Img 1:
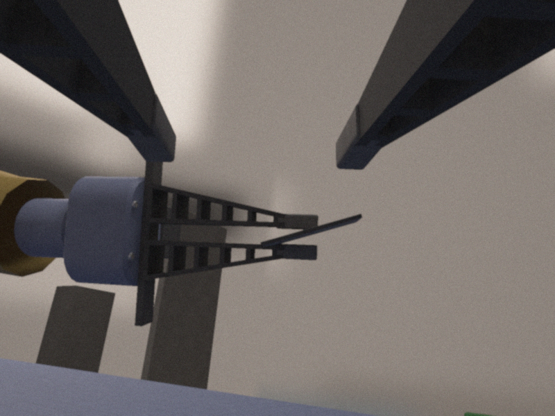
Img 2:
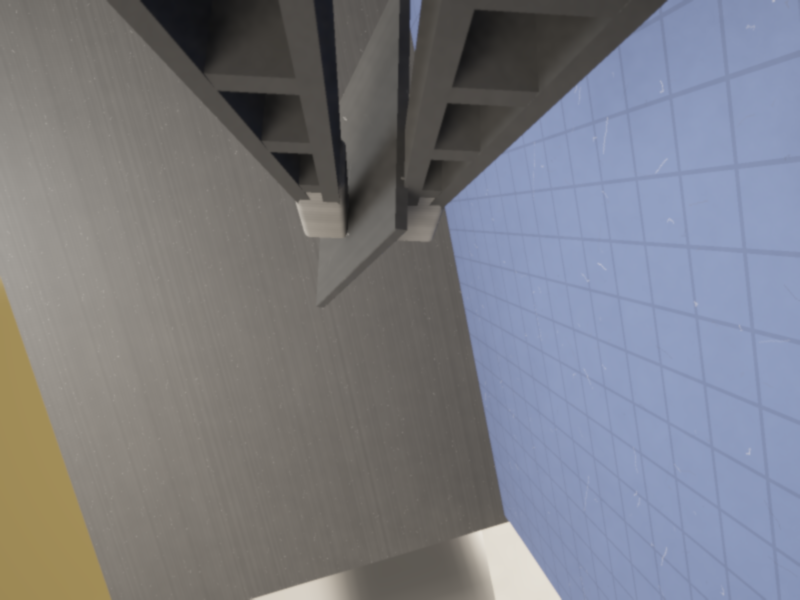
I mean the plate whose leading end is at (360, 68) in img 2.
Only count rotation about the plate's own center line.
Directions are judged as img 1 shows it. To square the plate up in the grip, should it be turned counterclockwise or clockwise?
Clockwise
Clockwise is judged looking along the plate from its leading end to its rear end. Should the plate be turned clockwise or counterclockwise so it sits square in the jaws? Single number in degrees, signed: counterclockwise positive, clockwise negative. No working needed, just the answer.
-18
